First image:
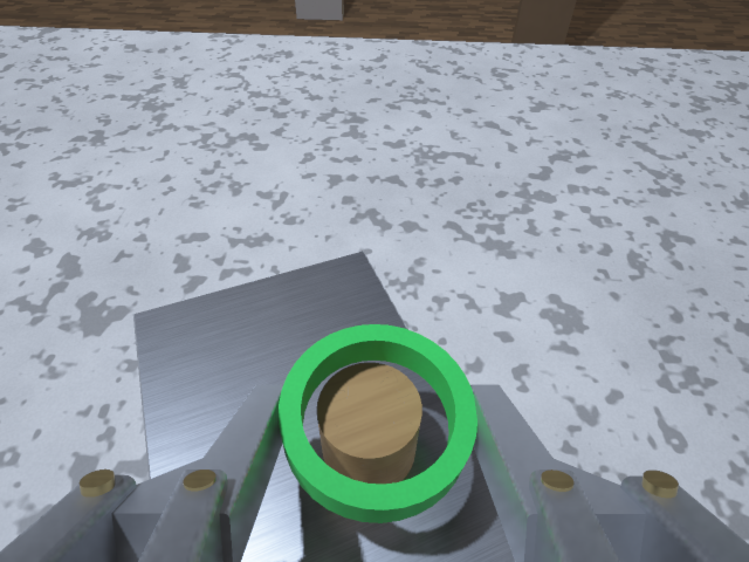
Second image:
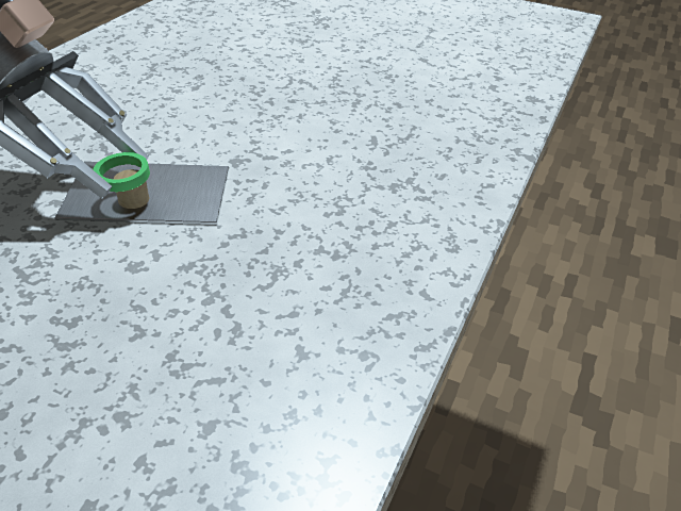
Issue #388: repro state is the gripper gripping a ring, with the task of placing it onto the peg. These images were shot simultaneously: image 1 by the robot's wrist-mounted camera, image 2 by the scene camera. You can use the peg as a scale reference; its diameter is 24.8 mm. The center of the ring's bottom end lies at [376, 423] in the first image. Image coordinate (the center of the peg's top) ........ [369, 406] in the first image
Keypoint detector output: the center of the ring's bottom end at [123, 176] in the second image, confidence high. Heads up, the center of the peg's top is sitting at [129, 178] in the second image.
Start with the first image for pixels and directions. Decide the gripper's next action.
Tilt the ring's top 2.4° to the left, pivoting on its lower end. Move the ring 4.7 mm away from the viewer. Then push it straight on.
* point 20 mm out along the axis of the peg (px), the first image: [369, 358]
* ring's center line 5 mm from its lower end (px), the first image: [377, 413]
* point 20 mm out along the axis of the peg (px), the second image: [125, 156]
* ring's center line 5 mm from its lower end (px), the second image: [121, 171]
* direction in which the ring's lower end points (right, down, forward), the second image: [0.00, 0.74, 0.67]
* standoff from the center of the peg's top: 1.2 mm
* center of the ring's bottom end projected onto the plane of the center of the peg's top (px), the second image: [123, 177]
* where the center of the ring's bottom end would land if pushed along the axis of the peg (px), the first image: [376, 425]

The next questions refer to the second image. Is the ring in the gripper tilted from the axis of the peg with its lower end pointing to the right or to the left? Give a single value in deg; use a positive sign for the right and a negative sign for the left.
2.9

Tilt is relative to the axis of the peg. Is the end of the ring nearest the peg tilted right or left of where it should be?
right
